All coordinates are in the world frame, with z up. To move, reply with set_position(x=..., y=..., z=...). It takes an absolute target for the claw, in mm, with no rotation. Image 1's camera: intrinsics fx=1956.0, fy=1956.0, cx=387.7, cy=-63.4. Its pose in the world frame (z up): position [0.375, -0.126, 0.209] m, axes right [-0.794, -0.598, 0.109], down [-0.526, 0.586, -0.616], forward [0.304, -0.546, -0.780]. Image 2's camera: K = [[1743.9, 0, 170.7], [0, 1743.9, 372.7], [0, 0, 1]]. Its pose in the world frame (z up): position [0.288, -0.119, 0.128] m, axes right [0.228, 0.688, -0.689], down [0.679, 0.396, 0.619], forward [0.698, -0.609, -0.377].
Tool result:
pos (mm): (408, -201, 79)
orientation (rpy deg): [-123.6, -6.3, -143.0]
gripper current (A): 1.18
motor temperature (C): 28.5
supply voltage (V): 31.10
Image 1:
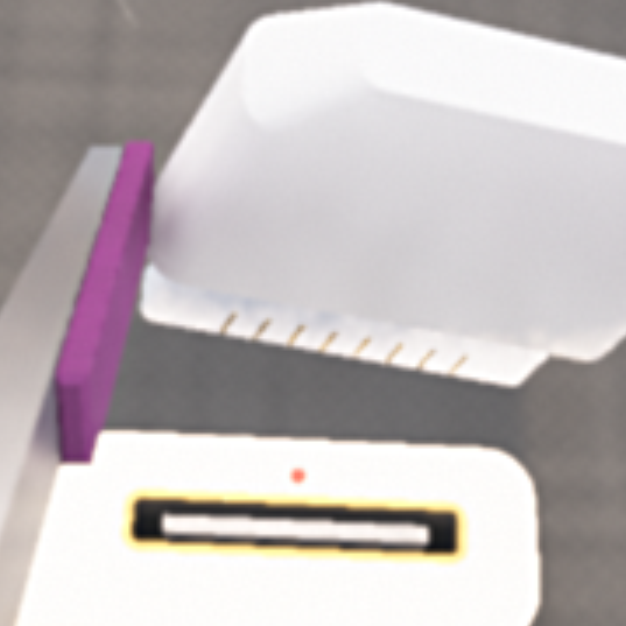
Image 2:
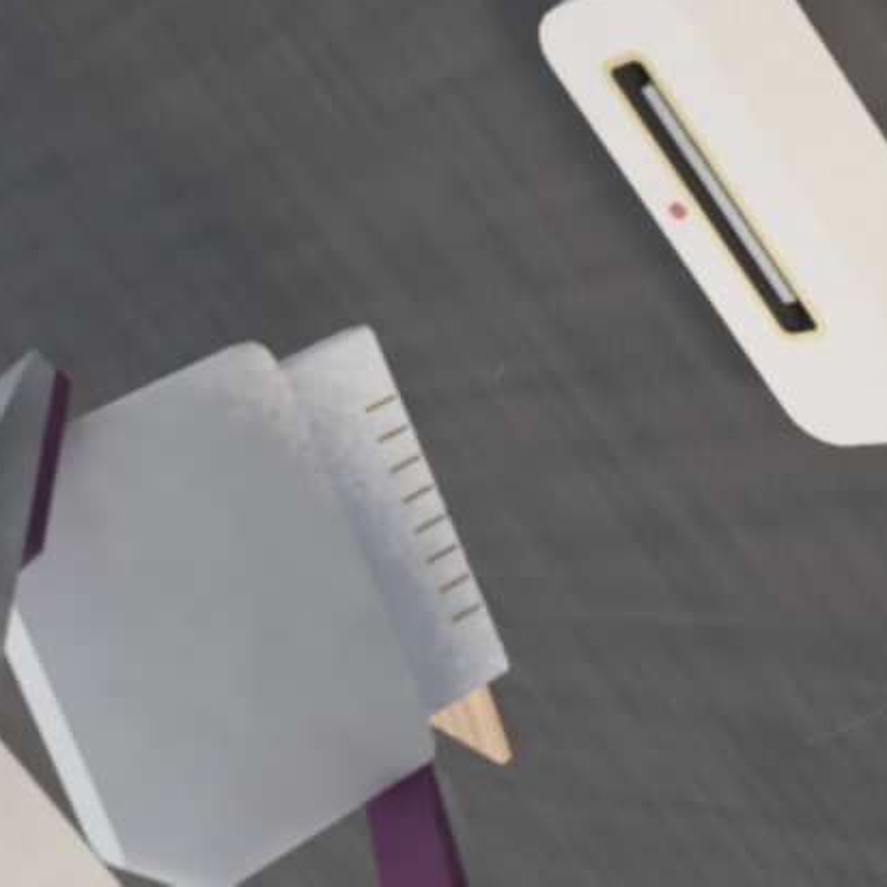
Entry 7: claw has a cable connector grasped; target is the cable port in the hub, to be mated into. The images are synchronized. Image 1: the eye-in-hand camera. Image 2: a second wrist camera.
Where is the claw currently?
(408, -201, 79)
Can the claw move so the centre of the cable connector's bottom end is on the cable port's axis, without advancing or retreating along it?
set_position(x=409, y=-202, z=79)
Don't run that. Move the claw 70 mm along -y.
set_position(x=408, y=-271, z=79)
